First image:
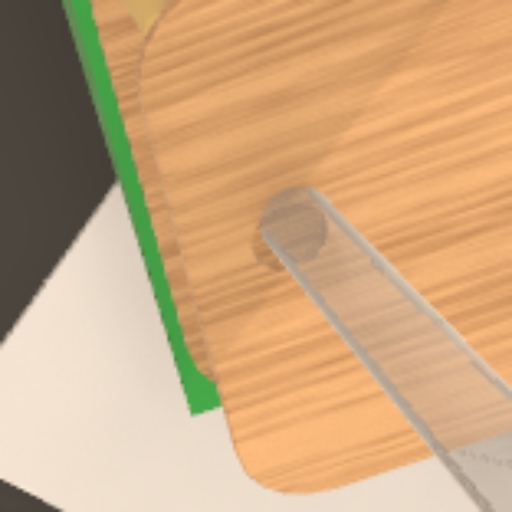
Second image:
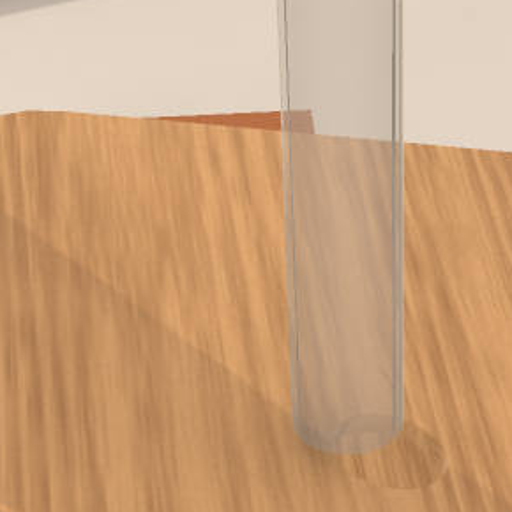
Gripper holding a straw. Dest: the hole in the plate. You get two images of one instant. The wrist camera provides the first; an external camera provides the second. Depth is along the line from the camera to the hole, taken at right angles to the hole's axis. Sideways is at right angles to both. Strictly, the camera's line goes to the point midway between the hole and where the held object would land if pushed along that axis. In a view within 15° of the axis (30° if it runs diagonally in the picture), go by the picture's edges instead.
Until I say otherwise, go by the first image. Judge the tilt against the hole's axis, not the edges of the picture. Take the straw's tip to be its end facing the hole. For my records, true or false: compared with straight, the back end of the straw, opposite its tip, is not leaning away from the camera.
True
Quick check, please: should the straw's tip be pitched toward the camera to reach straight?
Yes
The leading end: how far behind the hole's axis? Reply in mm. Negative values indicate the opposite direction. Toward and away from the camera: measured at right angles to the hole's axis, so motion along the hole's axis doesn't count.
-4.2
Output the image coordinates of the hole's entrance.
(289, 237)
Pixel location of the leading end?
(296, 221)
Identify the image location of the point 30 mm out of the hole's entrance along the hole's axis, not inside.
(360, 354)
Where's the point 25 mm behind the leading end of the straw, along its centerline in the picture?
(350, 282)
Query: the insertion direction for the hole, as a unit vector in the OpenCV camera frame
[-0.13, -0.58, 0.81]
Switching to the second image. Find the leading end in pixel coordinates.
(347, 420)
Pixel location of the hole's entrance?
(388, 451)
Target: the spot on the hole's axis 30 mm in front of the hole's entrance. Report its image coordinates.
(461, 197)
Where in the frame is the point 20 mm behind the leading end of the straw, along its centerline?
(344, 252)
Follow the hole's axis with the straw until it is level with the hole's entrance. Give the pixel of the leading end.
(341, 441)
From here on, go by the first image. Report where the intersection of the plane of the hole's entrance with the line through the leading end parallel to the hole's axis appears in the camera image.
(290, 211)
